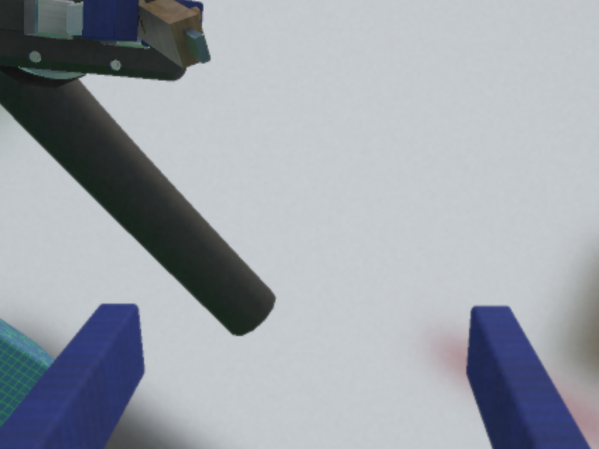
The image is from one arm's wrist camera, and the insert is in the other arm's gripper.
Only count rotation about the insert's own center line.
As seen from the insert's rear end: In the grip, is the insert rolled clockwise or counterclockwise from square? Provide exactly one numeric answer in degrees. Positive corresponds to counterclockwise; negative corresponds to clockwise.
-26
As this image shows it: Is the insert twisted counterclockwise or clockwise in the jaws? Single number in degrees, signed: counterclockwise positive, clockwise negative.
26
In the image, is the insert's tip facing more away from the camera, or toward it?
toward
